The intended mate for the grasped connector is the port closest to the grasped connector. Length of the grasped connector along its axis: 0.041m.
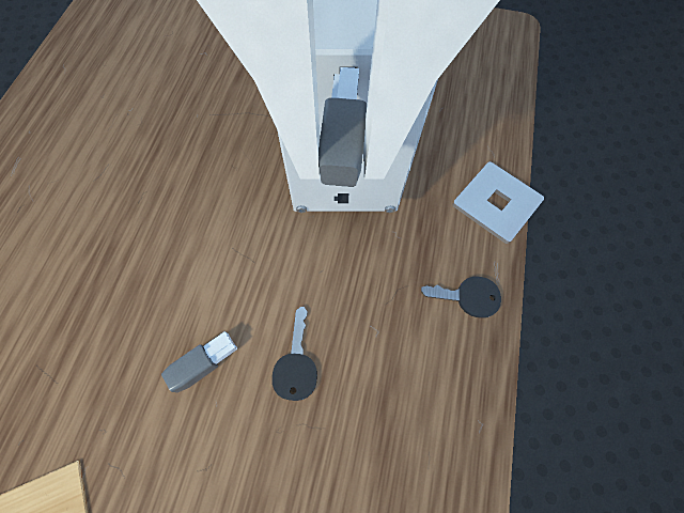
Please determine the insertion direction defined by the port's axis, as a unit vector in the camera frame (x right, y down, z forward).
[0.00, -0.93, 0.37]

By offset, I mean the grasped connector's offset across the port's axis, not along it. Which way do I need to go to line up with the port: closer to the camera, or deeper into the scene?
Deeper into the scene.

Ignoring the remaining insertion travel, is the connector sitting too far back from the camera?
No.

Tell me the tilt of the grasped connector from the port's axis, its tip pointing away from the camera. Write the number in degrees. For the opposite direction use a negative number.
-2

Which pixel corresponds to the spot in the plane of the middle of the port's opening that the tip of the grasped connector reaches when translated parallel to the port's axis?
[349, 69]

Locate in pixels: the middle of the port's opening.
[348, 79]

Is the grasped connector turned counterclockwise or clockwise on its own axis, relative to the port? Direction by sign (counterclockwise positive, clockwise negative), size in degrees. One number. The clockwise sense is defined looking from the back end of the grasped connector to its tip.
0

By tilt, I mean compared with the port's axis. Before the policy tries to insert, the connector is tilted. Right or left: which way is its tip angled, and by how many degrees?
Right, 6 degrees

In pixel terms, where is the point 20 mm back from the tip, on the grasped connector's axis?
[344, 124]

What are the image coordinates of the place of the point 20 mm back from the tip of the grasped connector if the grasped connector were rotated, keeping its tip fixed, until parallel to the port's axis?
[350, 123]

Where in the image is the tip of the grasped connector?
[349, 79]
